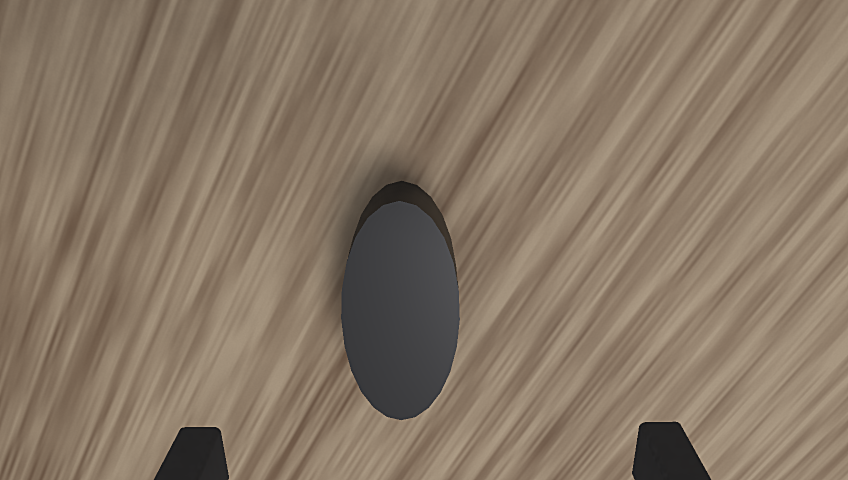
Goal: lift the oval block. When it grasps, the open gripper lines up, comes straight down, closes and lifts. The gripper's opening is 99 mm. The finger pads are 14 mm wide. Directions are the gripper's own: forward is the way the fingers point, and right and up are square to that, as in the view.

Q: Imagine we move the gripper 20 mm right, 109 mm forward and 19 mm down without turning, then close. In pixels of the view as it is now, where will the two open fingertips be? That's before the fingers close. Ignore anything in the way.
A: (356, 302) and (597, 299)

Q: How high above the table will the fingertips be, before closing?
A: 11 mm

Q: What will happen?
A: A finger hits the oval block on the way in.
